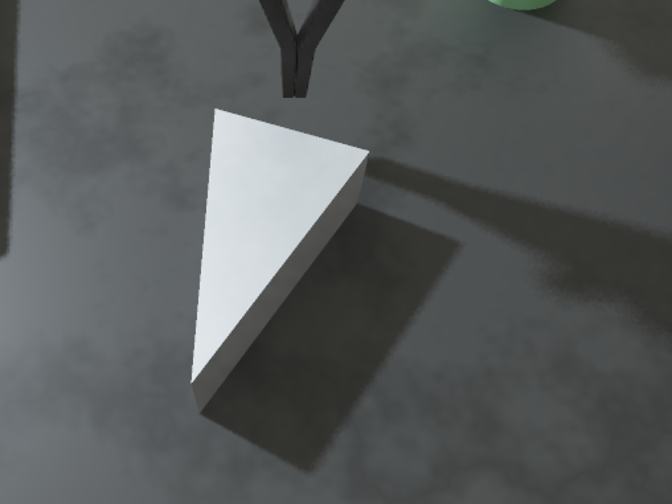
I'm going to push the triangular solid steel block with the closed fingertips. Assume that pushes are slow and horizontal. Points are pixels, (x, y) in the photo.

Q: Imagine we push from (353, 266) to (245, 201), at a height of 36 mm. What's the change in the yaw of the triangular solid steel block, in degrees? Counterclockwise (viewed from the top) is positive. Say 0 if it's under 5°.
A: 0
